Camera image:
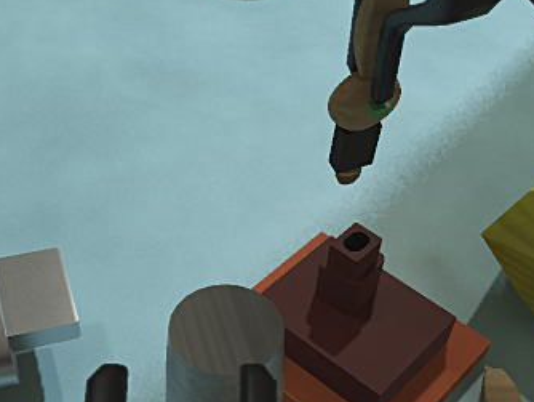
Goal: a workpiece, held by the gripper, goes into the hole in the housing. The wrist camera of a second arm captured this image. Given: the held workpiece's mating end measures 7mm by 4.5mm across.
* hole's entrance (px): (356, 241)
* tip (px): (346, 180)
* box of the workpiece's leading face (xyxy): [337, 174, 355, 185]
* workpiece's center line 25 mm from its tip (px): (362, 106)
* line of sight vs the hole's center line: 46 deg
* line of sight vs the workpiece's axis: 44 deg
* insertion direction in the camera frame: [-0.07, 0.59, 0.81]
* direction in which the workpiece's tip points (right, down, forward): [-0.08, 0.51, 0.86]
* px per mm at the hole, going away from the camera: 2.6
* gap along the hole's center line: 1.6 cm
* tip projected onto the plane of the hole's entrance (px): (338, 222)
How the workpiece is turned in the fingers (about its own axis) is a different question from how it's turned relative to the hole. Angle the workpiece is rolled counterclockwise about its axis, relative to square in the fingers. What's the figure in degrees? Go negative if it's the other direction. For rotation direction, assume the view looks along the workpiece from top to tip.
0
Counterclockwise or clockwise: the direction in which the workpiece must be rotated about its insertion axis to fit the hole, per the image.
counterclockwise
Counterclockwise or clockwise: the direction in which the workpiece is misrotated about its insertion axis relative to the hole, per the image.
clockwise
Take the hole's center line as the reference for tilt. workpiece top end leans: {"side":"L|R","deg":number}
{"side":"R","deg":2}
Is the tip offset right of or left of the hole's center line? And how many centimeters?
0.6 cm left
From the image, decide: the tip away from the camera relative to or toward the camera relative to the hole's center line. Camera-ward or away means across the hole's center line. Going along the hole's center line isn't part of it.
away
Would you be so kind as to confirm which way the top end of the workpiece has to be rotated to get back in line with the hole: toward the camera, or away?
Away
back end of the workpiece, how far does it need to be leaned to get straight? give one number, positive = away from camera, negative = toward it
+5°
